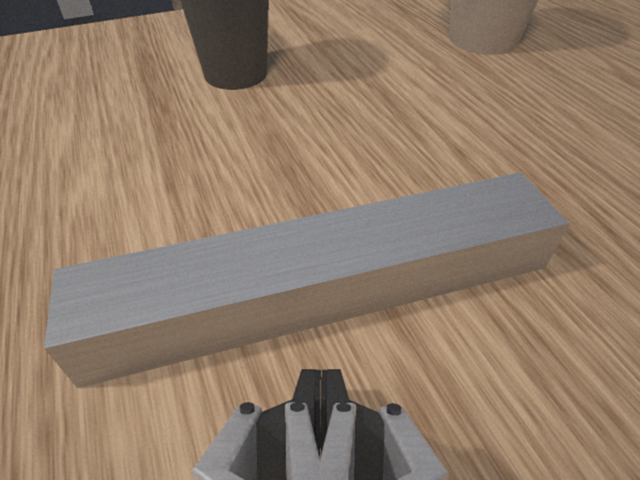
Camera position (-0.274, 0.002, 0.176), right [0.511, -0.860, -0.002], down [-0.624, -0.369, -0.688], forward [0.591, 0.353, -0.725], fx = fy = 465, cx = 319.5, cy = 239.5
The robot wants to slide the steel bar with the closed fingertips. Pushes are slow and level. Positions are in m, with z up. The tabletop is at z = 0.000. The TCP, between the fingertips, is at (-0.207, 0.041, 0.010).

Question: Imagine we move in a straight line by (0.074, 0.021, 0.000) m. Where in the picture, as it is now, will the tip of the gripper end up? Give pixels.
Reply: (360, 248)

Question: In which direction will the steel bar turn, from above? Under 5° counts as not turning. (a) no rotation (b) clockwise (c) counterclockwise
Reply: c

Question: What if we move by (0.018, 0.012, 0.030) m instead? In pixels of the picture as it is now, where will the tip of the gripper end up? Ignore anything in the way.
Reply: (316, 301)

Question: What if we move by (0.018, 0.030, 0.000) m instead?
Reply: (280, 325)
